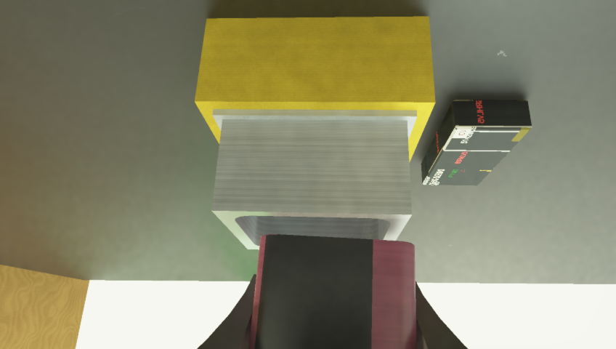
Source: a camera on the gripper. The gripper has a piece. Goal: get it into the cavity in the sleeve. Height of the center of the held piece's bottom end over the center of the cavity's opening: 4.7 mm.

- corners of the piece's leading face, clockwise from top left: [257, 232], [418, 241], [396, 267], [276, 260]
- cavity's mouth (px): [314, 235]
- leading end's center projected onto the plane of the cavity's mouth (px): [336, 235]
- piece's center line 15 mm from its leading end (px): [333, 310]
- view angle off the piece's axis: 79°
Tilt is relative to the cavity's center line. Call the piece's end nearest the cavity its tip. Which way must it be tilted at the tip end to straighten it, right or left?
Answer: left
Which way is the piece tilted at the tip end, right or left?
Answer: Right
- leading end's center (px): [336, 252]
